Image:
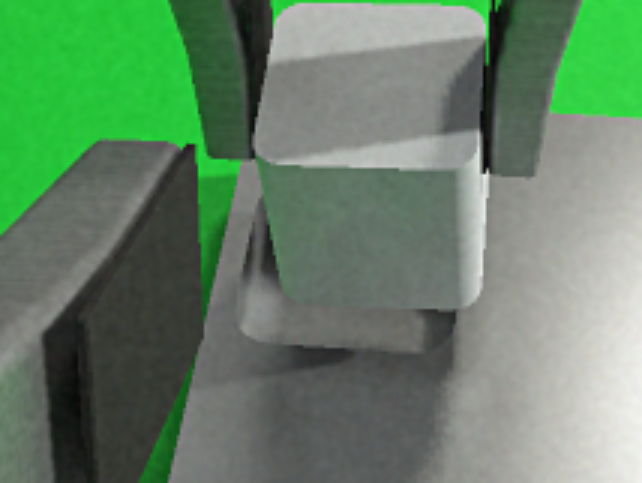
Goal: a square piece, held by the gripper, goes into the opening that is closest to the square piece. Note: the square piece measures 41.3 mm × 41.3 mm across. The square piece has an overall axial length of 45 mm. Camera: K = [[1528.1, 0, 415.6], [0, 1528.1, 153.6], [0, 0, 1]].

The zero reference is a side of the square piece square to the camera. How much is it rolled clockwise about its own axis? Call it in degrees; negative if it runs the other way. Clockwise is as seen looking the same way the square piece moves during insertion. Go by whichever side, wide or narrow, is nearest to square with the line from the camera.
10

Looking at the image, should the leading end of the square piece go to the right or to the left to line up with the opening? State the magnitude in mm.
7.6 mm left

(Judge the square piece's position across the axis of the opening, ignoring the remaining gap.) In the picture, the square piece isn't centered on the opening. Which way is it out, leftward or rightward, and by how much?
Rightward, 7.6 mm

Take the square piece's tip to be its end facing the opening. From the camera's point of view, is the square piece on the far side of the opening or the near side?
The near side

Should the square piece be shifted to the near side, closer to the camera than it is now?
No

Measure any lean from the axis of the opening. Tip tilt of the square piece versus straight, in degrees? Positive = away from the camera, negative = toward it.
+5°

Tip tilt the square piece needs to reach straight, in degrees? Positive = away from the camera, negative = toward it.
-5°

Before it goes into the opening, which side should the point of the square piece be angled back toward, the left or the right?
It should be angled back toward the left.

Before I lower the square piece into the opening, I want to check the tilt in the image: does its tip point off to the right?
Yes
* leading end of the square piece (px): (387, 225)
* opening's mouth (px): (352, 262)
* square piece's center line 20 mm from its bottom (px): (381, 166)
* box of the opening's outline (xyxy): [227, 178, 466, 356]
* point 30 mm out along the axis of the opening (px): (348, 166)
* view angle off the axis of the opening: 41°
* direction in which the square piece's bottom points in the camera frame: [0.05, 0.63, 0.77]
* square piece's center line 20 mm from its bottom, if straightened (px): (386, 158)
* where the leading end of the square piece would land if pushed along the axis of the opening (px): (387, 267)
